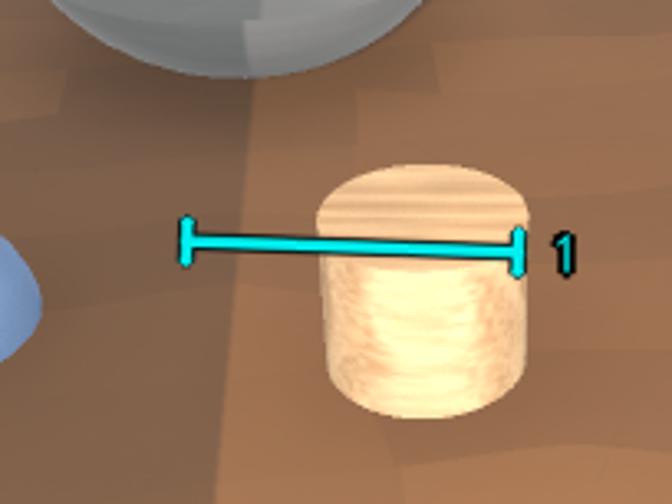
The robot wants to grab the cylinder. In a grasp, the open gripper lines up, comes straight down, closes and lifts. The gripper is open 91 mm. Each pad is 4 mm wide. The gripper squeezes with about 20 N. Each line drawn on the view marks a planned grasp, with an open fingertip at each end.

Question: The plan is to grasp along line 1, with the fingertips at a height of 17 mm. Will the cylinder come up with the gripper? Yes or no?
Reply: No
